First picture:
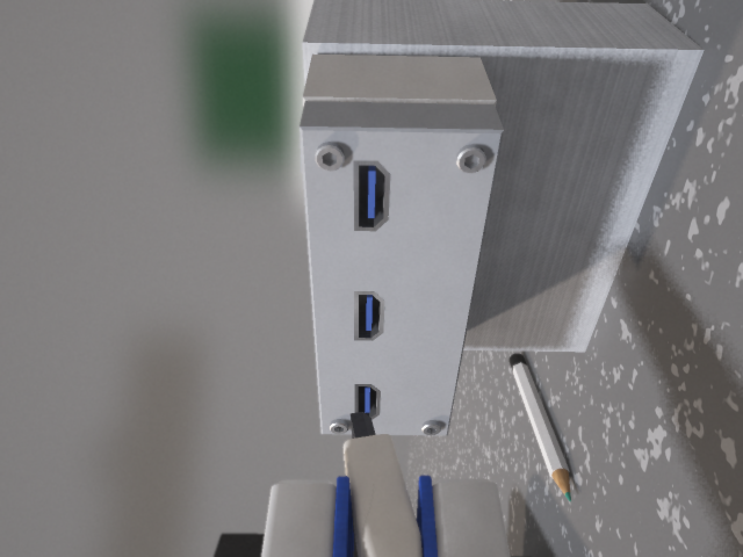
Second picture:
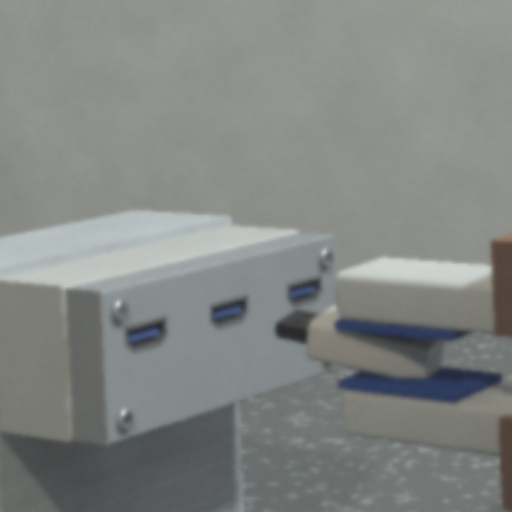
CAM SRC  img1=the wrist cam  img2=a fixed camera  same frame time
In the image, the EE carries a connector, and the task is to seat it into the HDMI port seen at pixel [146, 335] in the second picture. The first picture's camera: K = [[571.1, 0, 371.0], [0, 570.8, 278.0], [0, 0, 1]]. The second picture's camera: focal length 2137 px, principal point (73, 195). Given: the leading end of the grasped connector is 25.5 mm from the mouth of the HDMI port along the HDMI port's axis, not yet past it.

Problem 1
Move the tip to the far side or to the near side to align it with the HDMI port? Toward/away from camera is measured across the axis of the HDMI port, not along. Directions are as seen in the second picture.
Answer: Near side
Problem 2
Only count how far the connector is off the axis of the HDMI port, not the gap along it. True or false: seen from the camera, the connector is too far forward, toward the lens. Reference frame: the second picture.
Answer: False
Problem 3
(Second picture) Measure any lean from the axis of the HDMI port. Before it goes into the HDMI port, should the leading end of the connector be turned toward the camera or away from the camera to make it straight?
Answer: away
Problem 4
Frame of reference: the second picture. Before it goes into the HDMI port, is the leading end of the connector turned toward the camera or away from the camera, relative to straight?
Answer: toward
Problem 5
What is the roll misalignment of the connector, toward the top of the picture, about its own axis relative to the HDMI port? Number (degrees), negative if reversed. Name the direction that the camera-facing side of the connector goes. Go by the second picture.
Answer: -2
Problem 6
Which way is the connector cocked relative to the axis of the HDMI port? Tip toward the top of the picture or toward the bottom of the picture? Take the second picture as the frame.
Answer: Up
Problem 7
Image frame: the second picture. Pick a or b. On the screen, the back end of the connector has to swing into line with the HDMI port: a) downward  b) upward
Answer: b
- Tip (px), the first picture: (362, 436)
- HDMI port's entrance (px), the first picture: (367, 403)
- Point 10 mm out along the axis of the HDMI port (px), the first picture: (367, 433)
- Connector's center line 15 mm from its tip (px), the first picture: (374, 488)
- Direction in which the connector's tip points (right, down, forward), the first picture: [-0.17, -0.44, 0.88]
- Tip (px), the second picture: (284, 324)
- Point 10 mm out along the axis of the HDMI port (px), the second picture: (178, 339)
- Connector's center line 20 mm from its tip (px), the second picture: (361, 341)
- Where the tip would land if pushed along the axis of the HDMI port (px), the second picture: (202, 315)
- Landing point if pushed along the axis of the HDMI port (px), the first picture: (363, 348)
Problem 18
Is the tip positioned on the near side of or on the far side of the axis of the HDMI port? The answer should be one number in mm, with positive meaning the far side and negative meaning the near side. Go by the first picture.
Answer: -22.5
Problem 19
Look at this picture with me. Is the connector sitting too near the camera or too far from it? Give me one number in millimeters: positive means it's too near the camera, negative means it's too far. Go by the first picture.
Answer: +22.5 mm
